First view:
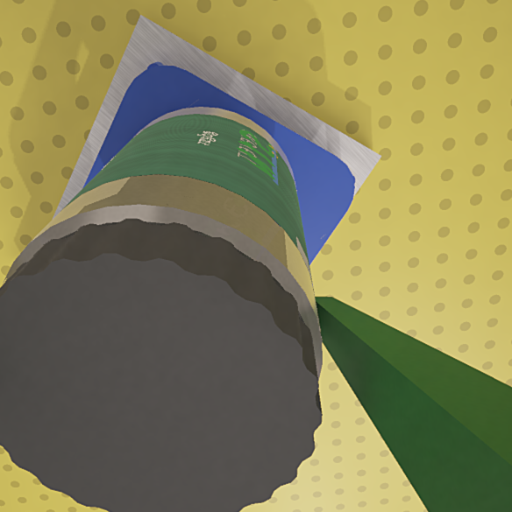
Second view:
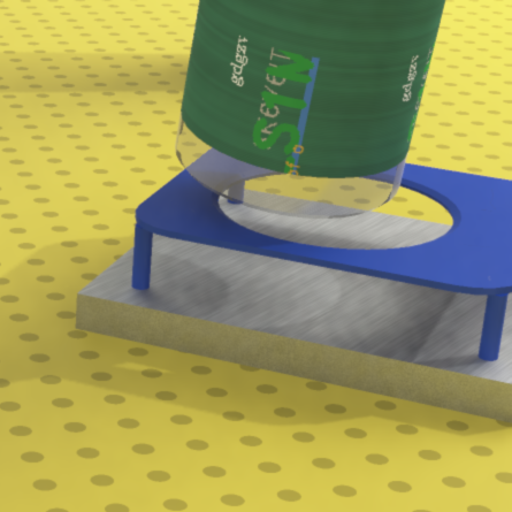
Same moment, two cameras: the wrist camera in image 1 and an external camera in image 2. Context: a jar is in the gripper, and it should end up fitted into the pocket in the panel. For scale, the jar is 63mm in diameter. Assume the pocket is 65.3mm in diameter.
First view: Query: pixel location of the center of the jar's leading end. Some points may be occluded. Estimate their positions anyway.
(204,198)

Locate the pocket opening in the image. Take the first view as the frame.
(195,227)

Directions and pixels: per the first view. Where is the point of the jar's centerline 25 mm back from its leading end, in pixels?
(195,228)

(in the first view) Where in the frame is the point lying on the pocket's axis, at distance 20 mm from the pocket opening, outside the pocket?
(195,247)

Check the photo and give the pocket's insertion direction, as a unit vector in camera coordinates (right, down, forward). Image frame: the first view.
[-0.02, -0.41, 0.91]

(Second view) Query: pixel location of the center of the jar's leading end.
(285,168)

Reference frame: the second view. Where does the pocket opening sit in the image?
(335,204)

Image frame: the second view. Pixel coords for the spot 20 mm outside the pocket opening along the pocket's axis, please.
(342,135)

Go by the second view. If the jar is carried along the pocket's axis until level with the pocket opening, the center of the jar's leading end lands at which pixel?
(282,199)

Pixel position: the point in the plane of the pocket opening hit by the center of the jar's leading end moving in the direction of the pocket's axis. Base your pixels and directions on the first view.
(204,190)

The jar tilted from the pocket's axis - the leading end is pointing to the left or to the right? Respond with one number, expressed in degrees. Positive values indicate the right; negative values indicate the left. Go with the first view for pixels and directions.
+8

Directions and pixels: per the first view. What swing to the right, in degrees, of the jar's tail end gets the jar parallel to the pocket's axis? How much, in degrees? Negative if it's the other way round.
+8

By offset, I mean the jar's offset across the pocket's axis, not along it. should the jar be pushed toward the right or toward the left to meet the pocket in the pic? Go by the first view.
toward the left

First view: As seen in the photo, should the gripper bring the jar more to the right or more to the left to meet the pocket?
It should bring it more to the left.

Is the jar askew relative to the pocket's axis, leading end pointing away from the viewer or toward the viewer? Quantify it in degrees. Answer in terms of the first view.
4° toward

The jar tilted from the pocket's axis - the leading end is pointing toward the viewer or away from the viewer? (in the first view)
toward

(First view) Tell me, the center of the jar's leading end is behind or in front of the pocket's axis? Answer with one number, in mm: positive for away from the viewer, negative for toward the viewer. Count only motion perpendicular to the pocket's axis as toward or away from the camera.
-14

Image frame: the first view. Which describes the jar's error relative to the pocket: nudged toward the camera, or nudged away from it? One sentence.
It's nudged toward the camera.
